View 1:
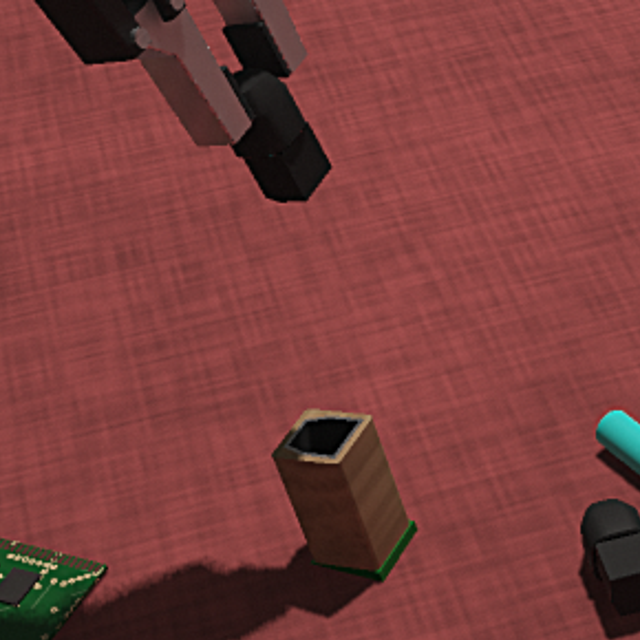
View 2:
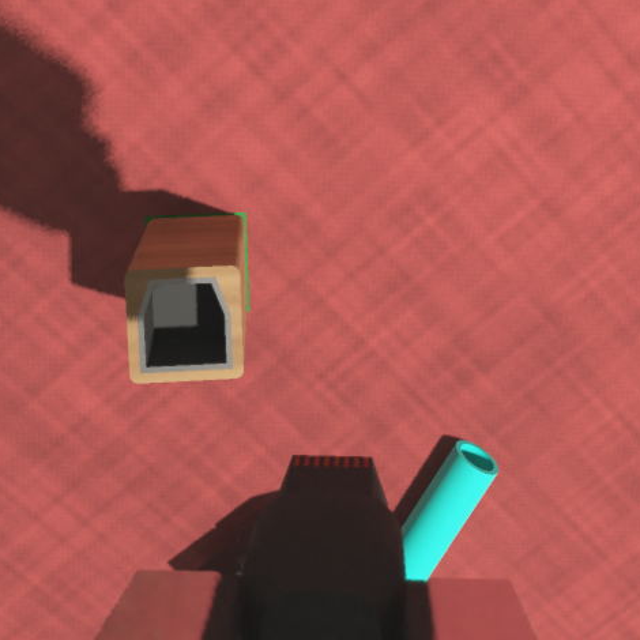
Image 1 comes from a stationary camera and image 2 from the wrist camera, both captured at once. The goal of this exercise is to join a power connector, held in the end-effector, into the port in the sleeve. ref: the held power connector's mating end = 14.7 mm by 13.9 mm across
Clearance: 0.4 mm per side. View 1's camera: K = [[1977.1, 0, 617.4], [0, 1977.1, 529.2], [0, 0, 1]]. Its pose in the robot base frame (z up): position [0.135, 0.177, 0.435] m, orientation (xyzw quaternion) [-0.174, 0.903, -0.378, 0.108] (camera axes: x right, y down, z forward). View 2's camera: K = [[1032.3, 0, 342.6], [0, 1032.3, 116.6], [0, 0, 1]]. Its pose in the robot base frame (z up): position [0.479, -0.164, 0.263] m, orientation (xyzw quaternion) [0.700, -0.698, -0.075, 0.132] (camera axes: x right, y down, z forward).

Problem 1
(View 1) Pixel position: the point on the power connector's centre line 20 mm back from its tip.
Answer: (261,121)
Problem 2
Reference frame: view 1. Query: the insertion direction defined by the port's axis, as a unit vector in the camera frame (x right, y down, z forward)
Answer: [0.20, 0.74, 0.64]
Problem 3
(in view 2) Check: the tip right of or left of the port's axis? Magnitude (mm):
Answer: 23 mm right
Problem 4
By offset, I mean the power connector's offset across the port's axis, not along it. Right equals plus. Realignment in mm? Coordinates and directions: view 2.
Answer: -23 mm
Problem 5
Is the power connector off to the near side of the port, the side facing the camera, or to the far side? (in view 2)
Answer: far
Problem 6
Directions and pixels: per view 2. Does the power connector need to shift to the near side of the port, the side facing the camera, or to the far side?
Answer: near
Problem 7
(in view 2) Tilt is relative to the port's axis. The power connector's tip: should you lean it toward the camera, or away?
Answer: toward
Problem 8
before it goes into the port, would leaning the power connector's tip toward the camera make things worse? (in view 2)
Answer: no
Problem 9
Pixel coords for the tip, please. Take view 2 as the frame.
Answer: (331,514)
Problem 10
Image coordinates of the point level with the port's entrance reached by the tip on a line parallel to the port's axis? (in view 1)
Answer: (368,385)
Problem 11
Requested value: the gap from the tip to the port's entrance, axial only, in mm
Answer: 64
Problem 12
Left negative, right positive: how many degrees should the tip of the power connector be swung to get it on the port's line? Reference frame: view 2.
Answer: -6°
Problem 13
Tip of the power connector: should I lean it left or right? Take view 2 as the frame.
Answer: Left.
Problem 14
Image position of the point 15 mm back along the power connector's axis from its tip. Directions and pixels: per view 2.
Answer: (326,570)
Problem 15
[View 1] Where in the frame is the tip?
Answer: (297,185)
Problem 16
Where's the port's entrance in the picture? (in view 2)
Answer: (184,324)
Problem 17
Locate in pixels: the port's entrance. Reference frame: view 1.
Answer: (321,435)
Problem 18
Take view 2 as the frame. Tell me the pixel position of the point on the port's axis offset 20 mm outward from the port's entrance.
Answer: (175,367)
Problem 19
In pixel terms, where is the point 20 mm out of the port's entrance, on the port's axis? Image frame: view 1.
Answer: (299,376)
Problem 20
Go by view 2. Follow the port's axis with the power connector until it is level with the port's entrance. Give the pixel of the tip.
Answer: (308,331)
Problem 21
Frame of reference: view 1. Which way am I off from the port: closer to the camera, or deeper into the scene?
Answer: Deeper into the scene.
